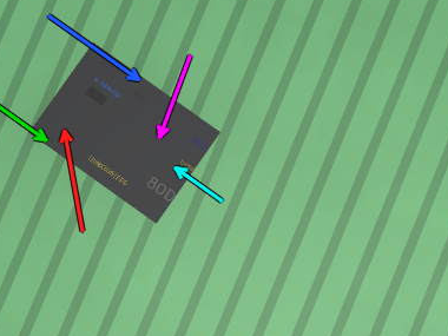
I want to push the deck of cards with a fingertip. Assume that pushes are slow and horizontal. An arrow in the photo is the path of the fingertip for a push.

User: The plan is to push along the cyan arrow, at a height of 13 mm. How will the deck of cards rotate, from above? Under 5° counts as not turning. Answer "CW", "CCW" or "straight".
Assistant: straight
